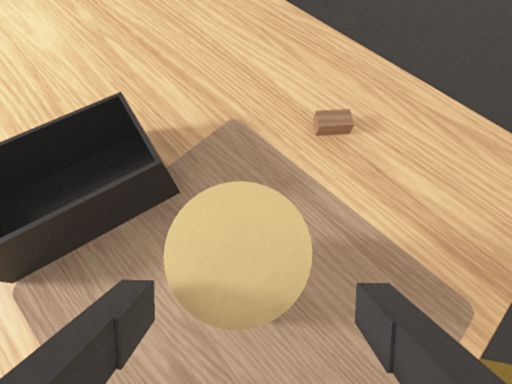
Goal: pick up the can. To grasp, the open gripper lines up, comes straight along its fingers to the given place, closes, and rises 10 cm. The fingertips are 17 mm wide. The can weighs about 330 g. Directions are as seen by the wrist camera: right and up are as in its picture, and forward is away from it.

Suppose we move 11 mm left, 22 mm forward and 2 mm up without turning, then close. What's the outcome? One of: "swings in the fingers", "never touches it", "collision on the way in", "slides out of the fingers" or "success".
success

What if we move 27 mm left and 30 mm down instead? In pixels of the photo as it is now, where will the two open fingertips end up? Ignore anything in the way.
[87, 375] and [287, 378]

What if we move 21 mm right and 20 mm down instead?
[208, 351] and [408, 354]
